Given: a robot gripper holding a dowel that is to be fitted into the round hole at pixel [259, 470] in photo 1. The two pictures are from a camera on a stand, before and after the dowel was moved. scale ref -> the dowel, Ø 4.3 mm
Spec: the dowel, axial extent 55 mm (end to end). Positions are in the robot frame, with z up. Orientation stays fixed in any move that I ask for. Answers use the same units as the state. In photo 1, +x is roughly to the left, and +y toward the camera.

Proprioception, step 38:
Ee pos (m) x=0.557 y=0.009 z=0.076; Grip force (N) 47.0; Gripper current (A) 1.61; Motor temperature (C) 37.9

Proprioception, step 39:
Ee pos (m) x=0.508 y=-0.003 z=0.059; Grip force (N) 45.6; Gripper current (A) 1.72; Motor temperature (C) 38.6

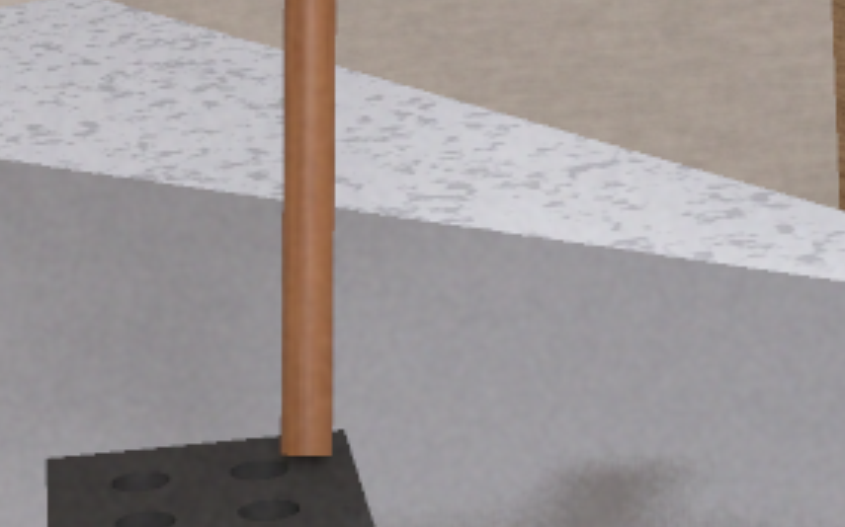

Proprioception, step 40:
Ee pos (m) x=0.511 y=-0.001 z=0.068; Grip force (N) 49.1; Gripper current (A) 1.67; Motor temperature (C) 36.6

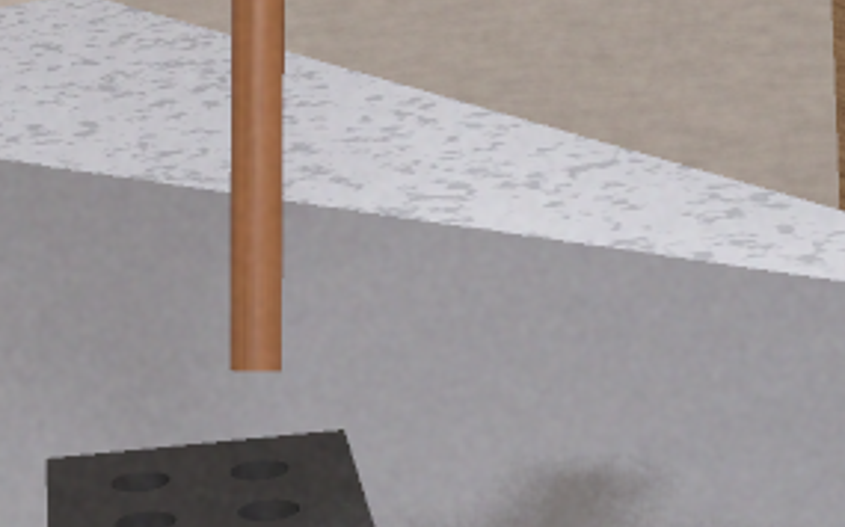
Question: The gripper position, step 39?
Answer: x=0.508 y=-0.003 z=0.059
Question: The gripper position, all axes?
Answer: x=0.511 y=-0.001 z=0.068
